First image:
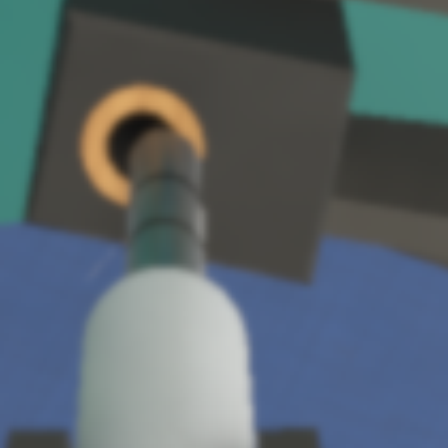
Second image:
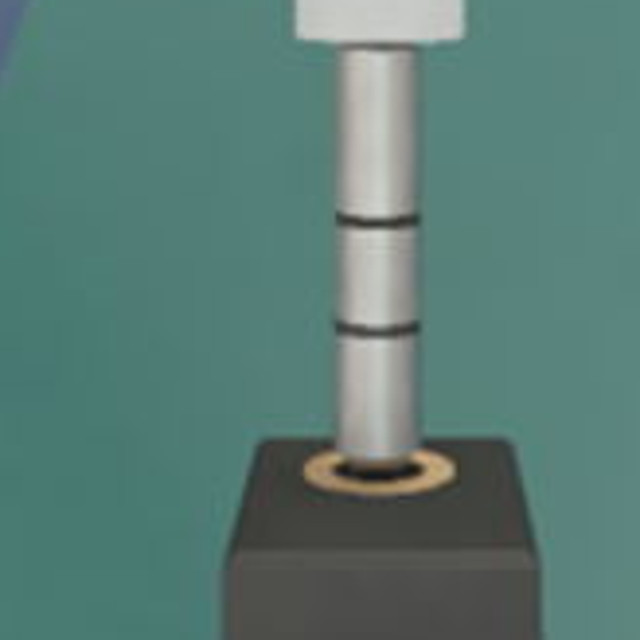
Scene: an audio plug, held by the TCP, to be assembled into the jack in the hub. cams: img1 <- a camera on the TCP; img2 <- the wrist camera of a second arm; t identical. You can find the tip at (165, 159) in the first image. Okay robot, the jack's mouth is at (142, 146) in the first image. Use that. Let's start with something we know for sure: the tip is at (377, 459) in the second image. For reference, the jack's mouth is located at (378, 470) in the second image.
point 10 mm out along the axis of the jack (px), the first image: (139, 201)
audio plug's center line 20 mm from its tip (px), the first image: (164, 278)
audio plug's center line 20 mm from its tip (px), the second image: (378, 173)
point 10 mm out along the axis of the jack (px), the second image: (378, 327)
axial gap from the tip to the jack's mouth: 1.3 mm
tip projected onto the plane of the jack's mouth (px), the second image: (377, 478)
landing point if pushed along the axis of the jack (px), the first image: (165, 152)
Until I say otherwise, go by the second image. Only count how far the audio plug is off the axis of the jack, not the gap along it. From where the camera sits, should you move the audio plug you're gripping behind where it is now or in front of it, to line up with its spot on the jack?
Behind
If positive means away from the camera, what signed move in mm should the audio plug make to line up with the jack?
+2.1 mm
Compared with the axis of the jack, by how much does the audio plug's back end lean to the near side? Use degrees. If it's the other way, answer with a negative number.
+1
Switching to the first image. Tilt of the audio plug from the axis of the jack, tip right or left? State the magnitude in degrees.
1 deg left
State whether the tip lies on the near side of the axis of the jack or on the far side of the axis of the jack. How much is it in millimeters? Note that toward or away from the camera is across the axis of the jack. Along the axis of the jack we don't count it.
0.4 mm to the far side
